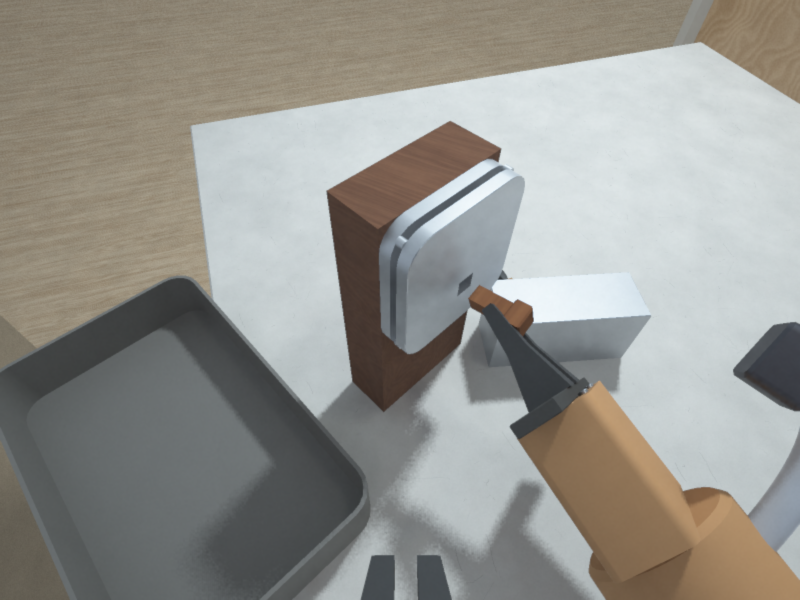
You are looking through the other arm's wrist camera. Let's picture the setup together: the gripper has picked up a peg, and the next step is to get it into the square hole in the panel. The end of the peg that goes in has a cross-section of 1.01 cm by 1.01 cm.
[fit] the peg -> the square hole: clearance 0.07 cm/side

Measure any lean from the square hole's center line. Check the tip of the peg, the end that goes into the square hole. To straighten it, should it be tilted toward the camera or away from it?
Toward the camera
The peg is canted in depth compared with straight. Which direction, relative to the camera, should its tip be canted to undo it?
Toward the camera
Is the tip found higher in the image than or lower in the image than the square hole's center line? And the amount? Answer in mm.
lower, 2.0 mm
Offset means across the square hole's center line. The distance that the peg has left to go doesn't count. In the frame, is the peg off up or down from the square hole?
down
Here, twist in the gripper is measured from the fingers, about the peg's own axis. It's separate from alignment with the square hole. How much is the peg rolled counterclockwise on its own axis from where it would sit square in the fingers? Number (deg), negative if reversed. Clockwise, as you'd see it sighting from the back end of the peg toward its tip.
-27
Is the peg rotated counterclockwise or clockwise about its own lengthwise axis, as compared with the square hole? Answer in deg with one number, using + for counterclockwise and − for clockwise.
15
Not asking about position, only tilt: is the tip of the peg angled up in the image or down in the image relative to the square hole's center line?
down
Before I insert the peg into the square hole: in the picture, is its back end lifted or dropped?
Lifted
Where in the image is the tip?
(474, 296)
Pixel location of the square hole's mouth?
(465, 284)
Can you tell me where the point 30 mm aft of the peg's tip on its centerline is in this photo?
(522, 322)
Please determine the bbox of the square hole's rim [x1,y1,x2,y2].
[457, 272, 473, 296]
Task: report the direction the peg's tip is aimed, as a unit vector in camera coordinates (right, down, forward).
[-0.73, -0.44, 0.53]
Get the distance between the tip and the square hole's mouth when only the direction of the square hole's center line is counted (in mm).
9.2 mm
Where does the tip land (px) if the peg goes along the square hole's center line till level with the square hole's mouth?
(462, 287)
